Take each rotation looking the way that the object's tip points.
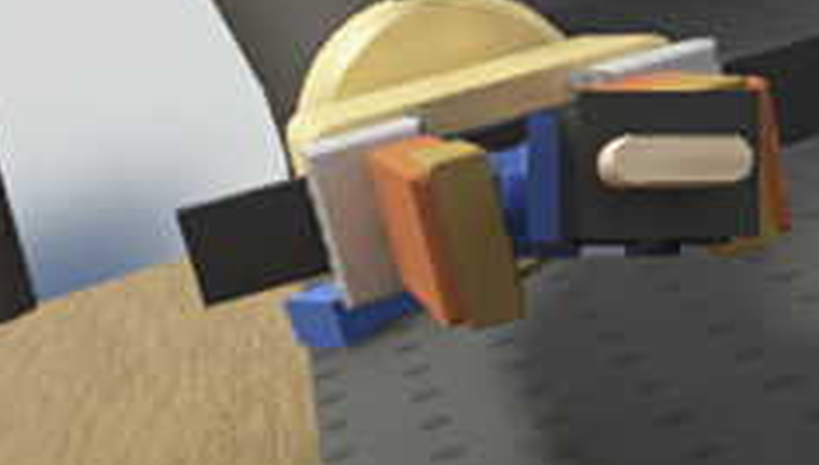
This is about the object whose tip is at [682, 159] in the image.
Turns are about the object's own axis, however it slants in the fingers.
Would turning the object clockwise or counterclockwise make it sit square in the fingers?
clockwise
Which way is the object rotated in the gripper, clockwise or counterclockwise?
counterclockwise
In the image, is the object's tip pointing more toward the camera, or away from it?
toward
